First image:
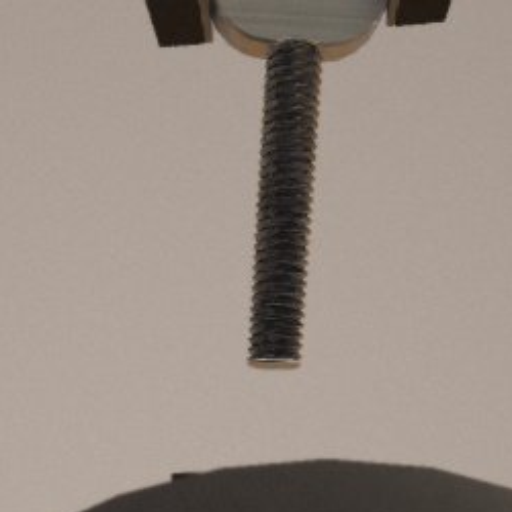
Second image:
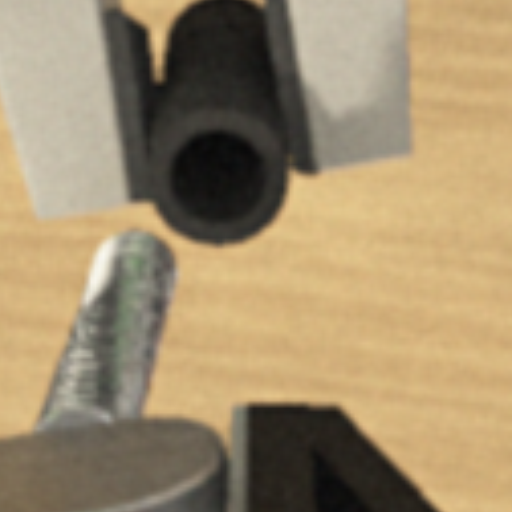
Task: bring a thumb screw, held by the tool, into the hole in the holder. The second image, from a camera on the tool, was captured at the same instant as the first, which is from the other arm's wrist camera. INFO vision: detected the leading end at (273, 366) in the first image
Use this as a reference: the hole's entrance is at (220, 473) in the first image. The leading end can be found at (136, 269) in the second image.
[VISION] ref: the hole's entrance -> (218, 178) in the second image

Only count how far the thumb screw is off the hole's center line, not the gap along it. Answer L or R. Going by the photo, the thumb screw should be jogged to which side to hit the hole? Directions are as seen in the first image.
L

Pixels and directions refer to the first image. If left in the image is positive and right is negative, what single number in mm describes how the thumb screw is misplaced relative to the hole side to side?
-5.6 mm

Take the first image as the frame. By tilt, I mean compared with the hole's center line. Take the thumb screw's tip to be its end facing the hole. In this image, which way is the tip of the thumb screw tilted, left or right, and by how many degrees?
Left, 3.2 degrees

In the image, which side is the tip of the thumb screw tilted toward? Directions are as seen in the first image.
Left

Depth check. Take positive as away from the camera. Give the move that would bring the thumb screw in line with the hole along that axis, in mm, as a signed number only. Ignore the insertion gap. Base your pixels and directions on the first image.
-2.6

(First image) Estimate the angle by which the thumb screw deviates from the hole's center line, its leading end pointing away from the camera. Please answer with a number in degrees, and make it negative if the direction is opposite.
0.5

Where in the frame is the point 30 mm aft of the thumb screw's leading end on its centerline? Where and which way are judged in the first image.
(293, 69)

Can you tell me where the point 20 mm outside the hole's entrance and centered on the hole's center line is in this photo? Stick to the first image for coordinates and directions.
(221, 279)

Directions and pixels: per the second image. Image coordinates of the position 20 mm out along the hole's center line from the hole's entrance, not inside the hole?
(213, 270)

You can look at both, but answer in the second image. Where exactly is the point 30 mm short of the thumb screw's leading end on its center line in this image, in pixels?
(83, 442)

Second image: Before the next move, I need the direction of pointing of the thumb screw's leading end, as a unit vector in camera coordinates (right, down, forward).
[0.06, -0.14, 0.99]

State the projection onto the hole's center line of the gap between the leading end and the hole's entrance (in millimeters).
11.5 mm

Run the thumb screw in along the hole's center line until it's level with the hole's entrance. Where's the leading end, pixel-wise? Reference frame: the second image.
(144, 216)

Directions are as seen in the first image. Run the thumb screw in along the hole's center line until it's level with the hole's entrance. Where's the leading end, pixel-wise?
(272, 474)

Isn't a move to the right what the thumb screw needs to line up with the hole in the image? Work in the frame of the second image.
Yes

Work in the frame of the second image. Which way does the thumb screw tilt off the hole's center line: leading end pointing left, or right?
Right

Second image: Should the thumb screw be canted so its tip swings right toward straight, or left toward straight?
Left
